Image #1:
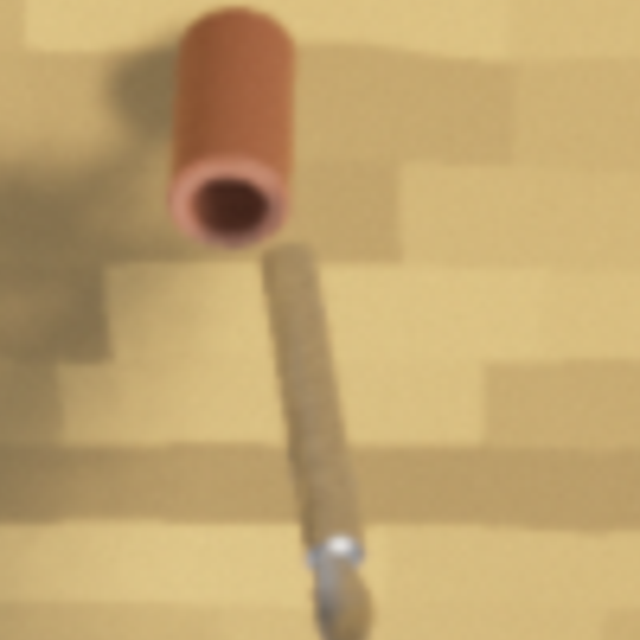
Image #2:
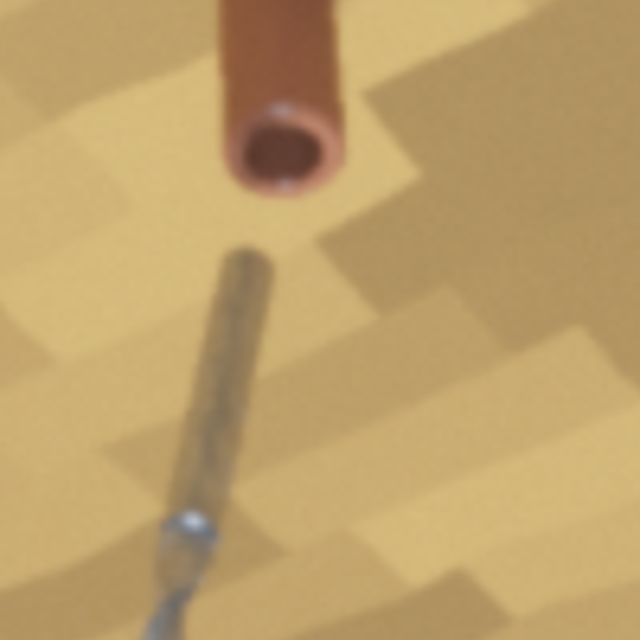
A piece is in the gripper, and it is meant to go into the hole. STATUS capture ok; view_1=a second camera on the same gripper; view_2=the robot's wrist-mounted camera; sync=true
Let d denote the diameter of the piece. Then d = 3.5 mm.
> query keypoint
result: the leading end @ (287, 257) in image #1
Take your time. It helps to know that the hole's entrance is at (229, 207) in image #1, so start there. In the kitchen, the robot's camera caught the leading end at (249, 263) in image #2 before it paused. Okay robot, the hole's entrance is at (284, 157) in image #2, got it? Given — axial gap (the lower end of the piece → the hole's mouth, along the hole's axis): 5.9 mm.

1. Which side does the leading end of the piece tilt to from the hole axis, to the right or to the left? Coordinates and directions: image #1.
Left

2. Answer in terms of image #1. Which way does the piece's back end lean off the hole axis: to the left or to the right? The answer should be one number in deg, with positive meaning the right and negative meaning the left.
9

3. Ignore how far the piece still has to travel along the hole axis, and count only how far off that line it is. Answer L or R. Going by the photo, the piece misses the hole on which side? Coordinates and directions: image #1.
R

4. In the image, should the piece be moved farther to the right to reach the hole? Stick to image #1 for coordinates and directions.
No

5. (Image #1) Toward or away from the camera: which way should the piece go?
Away from the camera

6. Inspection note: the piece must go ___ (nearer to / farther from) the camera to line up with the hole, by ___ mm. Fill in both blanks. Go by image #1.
Farther from, 1.7 mm

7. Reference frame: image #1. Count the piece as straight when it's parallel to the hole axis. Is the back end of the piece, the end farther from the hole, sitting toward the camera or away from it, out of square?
Away from it

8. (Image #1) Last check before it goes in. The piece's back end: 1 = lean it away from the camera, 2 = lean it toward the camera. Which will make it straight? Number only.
2
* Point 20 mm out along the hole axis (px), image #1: (215, 444)
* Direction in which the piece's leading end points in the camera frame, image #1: [-0.14, -0.83, 0.53]
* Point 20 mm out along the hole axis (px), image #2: (297, 393)
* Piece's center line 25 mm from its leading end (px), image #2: (181, 573)
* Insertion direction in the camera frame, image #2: [0.00, -0.78, 0.63]
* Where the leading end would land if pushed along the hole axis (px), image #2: (246, 197)
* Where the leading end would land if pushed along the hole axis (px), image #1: (289, 191)

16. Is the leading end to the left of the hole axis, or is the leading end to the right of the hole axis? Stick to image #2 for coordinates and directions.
Left

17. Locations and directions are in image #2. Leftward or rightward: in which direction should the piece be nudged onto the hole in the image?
Rightward

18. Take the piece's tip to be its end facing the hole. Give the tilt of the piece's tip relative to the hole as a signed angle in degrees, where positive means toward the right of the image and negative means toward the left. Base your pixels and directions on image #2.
+10°
